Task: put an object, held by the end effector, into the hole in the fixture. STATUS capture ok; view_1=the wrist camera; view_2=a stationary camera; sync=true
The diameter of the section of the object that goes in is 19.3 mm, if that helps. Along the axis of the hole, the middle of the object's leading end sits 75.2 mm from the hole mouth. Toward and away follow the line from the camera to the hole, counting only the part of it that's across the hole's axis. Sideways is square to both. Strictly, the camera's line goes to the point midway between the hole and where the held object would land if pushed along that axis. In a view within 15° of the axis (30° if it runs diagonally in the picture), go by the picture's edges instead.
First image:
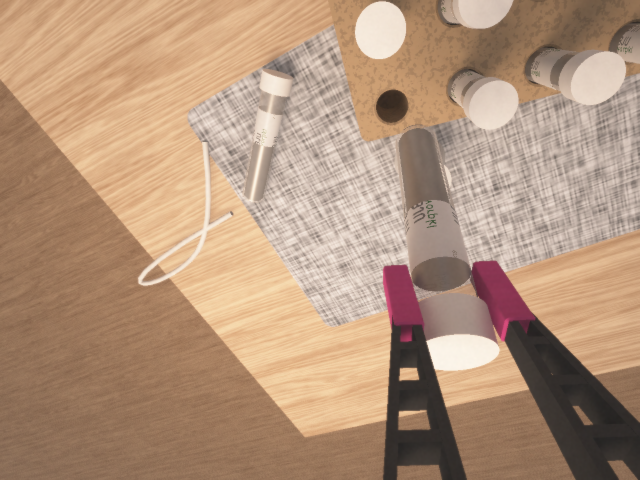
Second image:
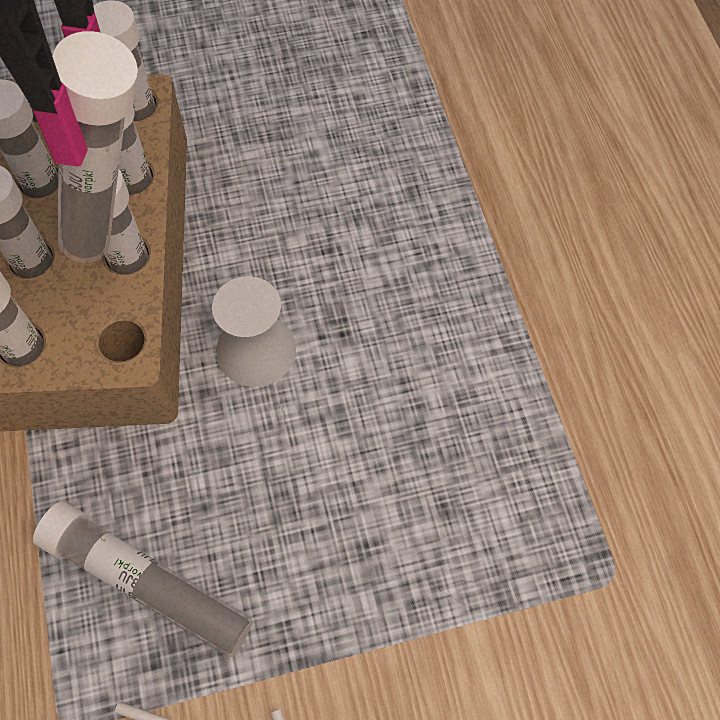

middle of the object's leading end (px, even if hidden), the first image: (415, 141)
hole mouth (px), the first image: (392, 106)
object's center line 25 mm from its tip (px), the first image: (421, 174)
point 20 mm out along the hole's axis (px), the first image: (394, 113)
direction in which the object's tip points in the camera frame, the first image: [0.05, -0.73, 0.68]
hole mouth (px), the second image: (120, 339)
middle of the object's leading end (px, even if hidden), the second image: (83, 241)
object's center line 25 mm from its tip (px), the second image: (86, 208)
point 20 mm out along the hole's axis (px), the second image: (110, 320)
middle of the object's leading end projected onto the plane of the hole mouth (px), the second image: (127, 327)
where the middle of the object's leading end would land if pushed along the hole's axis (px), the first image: (402, 108)
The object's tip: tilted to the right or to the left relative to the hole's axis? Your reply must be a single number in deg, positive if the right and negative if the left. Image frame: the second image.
-14
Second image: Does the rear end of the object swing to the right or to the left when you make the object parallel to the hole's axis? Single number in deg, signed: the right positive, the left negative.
-14
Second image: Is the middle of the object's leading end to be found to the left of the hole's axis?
no
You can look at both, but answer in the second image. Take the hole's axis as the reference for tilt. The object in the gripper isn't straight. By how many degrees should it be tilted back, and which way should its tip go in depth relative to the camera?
11°, tip toward the camera
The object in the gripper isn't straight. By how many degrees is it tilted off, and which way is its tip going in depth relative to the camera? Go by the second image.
11°, tip away from the camera
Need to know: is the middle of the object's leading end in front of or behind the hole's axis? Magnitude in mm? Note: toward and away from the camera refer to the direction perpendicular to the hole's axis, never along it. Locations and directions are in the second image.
4.0 mm behind
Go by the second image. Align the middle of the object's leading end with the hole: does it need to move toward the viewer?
yes
